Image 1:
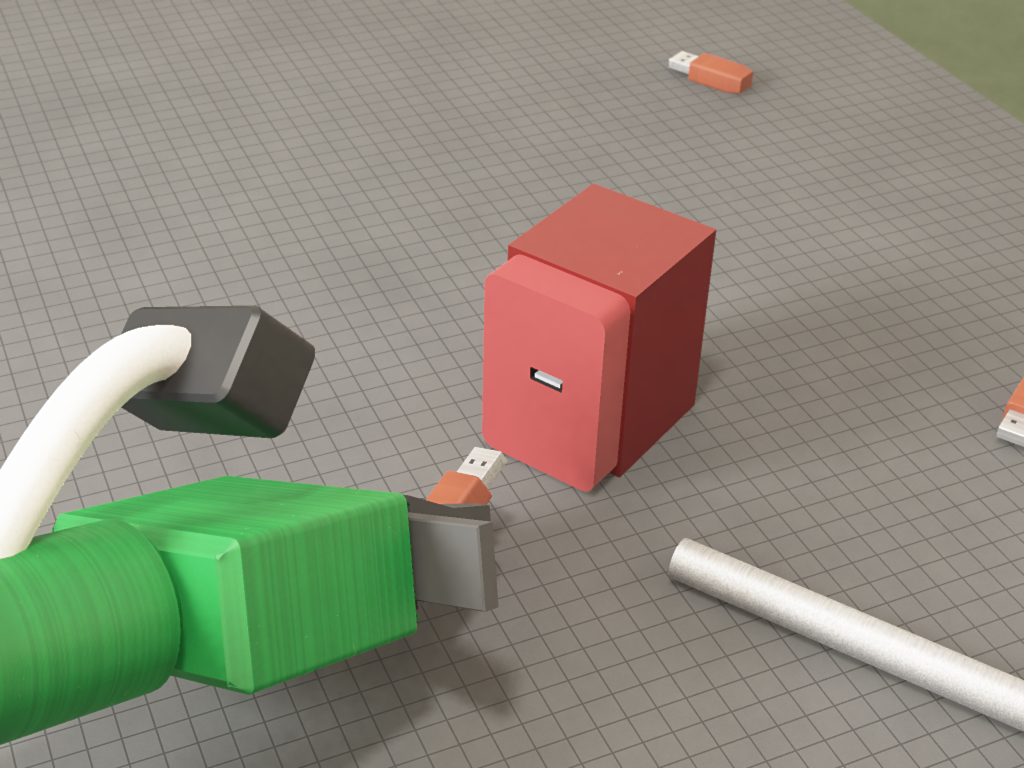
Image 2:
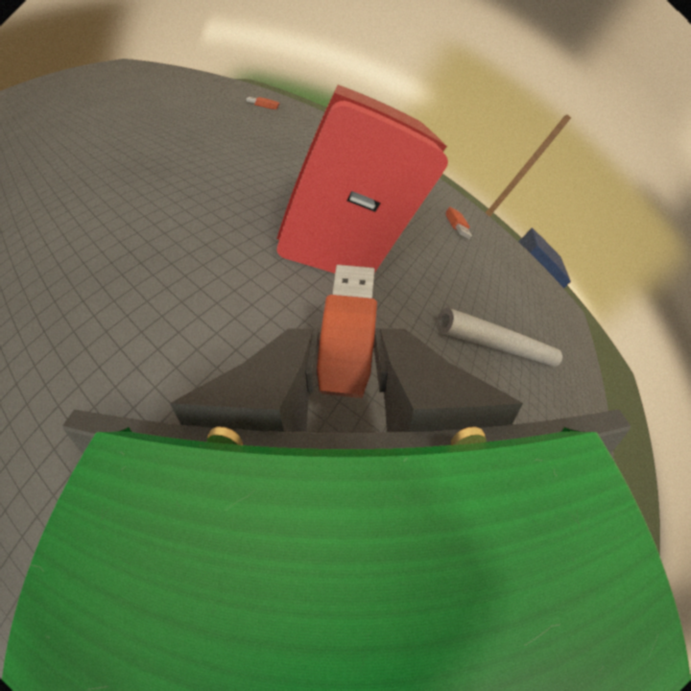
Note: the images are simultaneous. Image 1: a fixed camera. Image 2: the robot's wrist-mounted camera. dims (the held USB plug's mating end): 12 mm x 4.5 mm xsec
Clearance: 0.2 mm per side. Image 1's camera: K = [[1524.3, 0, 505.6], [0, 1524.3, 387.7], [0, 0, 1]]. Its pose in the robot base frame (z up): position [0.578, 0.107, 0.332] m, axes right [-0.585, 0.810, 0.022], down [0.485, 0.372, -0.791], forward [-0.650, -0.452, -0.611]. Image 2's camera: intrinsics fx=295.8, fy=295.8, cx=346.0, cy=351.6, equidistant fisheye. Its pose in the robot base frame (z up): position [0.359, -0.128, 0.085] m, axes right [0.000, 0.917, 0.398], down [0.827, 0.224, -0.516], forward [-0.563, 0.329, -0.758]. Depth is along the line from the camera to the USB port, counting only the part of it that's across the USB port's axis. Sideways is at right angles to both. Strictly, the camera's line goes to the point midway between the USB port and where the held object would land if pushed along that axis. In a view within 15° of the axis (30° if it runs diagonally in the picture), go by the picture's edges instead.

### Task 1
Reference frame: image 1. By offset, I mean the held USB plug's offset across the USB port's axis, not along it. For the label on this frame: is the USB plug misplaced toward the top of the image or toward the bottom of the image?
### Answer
Bottom
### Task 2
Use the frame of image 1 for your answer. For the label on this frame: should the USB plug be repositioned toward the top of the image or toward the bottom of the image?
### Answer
Top
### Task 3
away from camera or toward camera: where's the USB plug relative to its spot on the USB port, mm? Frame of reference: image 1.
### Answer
away from camera, 8.1 mm
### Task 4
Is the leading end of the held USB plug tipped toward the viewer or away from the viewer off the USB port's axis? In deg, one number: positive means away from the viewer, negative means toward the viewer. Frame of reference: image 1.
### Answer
-15
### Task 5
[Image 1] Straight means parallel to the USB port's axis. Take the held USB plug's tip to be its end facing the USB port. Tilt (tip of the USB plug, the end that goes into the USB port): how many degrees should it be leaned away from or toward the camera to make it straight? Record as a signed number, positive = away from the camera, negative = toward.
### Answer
15°
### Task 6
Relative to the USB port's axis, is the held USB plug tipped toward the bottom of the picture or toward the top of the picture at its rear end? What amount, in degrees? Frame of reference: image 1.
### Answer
Down, 12°
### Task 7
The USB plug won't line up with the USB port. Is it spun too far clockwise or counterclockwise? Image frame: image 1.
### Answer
It's spun 23° too far counterclockwise.
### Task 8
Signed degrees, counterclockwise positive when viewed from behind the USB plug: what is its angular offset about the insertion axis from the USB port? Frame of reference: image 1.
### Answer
+23
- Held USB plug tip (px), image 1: x=491, y=453
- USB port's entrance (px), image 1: x=546, y=379
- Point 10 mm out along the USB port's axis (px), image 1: x=527, y=395
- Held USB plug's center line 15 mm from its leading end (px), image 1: x=464, y=490
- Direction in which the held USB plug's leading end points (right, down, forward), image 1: [0.54, -0.73, 0.42]
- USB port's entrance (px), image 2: x=363, y=201
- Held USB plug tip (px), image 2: x=355, y=269
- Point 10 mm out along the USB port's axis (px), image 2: x=365, y=214
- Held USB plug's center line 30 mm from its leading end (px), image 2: x=345, y=360
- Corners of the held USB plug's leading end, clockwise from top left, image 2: x=336, y=264, x=374, y=267, x=373, y=275, x=337, y=271
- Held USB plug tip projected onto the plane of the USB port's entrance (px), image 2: x=353, y=222
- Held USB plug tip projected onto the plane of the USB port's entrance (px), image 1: x=546, y=406
